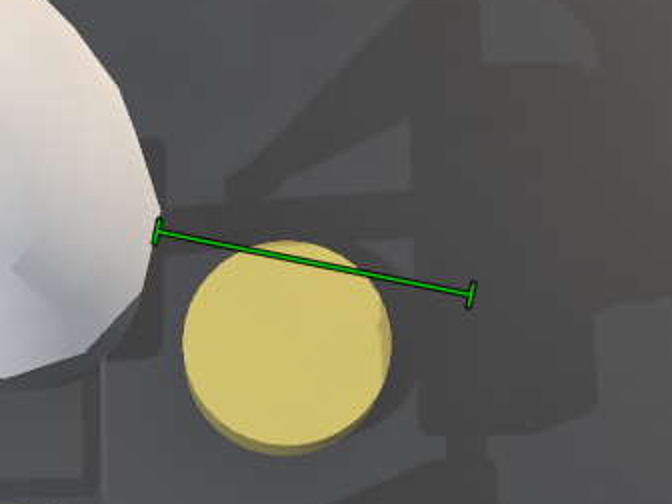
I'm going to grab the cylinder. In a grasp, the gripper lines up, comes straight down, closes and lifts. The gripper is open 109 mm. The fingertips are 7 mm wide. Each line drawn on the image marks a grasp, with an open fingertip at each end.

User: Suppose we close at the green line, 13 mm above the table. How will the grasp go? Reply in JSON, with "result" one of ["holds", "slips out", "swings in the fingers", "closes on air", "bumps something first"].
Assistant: {"result": "slips out"}
